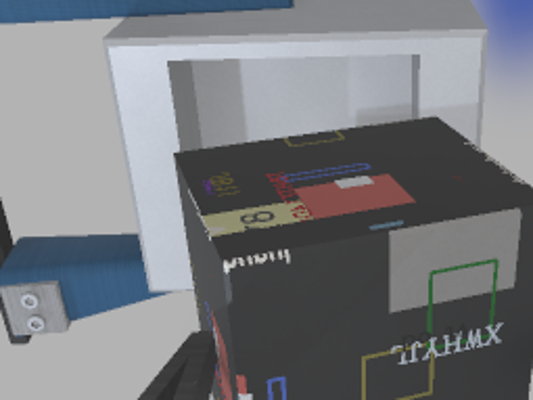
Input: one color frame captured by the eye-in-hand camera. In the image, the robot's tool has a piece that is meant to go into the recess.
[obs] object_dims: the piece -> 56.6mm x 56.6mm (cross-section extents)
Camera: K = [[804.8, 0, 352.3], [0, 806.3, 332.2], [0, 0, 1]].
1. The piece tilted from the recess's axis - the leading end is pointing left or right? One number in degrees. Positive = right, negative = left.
-19
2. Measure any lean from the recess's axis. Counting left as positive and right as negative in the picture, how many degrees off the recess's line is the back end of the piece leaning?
-19°
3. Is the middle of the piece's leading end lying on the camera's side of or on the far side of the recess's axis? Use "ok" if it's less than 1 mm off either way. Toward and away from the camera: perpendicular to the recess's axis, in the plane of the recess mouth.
Far side
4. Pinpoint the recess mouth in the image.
x=300, y=177
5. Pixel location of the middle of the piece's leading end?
x=315, y=253
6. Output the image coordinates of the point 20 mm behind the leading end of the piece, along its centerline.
x=343, y=295
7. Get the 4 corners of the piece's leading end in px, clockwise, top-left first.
x=177, y=154, x=430, y=118, x=424, y=330, x=210, y=376
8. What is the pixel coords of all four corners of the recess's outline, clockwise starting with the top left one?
x=166, y=60, x=419, y=54, x=415, y=277, x=199, y=281
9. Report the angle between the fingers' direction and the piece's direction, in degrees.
19
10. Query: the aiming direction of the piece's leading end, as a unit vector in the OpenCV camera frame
[-0.33, -0.51, 0.79]
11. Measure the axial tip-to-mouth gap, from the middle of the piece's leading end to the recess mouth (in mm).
33
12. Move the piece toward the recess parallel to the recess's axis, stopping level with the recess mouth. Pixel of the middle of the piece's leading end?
x=321, y=194
